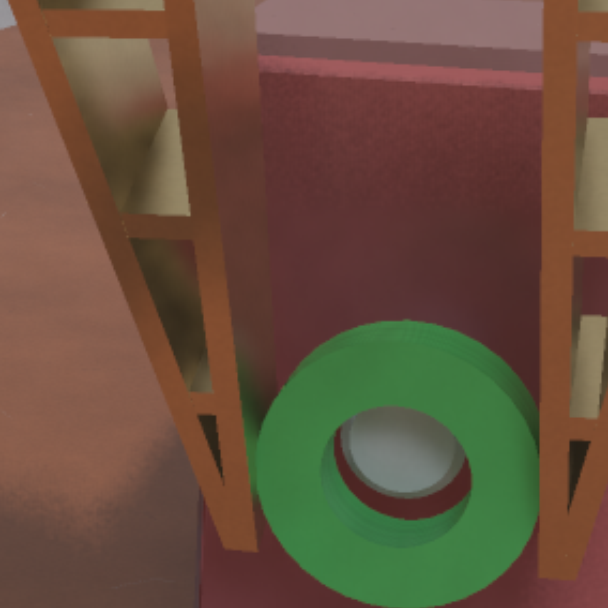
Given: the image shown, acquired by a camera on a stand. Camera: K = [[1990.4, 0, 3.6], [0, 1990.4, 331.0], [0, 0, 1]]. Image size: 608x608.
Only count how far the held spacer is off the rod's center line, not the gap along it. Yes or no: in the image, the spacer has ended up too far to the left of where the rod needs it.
No
